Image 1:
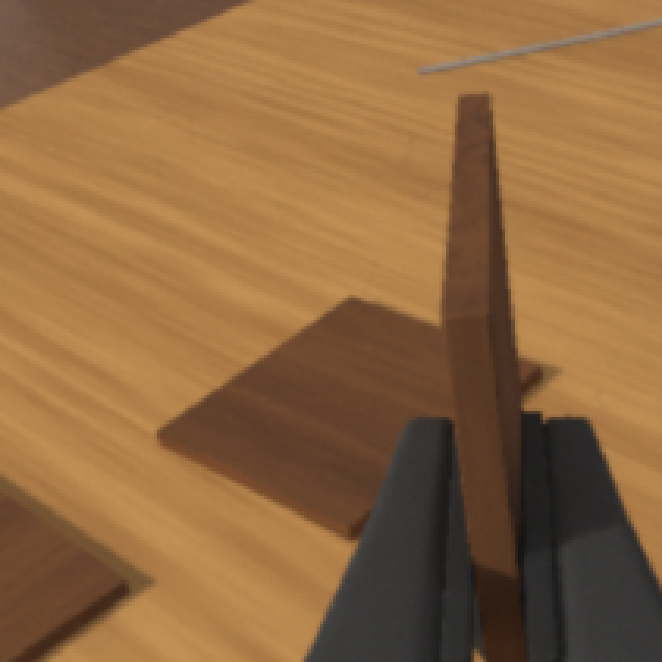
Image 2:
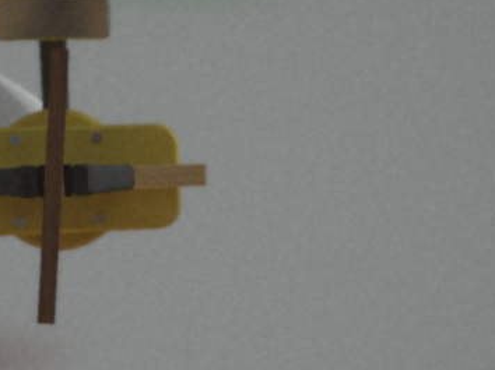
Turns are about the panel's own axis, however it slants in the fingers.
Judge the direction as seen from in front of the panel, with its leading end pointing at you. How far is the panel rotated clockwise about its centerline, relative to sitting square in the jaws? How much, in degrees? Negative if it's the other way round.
+5

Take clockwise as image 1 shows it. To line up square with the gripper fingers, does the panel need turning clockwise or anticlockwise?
clockwise
